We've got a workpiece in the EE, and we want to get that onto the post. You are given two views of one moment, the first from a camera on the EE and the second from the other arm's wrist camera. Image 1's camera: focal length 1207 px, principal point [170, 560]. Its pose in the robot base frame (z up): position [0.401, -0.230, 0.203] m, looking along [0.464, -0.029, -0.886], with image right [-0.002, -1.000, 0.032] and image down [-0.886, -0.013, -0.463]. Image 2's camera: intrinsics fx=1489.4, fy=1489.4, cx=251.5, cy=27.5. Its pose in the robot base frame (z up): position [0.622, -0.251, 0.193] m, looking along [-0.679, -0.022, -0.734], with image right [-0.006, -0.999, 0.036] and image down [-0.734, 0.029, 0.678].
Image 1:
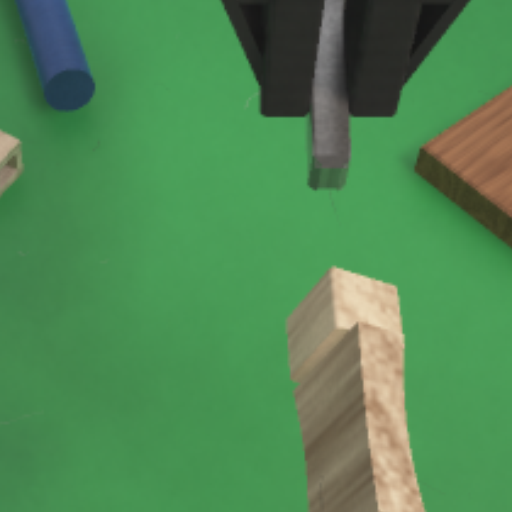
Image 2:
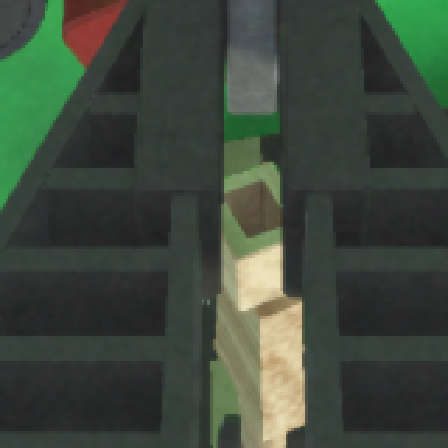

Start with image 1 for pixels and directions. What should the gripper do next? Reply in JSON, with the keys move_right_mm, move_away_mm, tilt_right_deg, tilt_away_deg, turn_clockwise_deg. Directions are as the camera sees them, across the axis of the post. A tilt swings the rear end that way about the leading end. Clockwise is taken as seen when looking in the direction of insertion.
{"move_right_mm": -0.7, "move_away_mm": 2.1, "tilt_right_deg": -3, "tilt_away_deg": 9, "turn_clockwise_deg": -25}
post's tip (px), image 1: [329, 179]
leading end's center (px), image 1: [340, 303]
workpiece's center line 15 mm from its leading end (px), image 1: [350, 404]
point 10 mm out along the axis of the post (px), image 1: [332, 246]
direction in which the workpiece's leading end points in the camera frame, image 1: [-0.02, -0.89, 0.46]
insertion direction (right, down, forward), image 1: [0.00, -0.95, 0.30]
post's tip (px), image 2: [251, 91]
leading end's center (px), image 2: [255, 208]
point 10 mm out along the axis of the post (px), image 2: [251, 145]
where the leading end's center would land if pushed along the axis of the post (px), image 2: [255, 109]
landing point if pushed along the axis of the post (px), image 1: [334, 168]
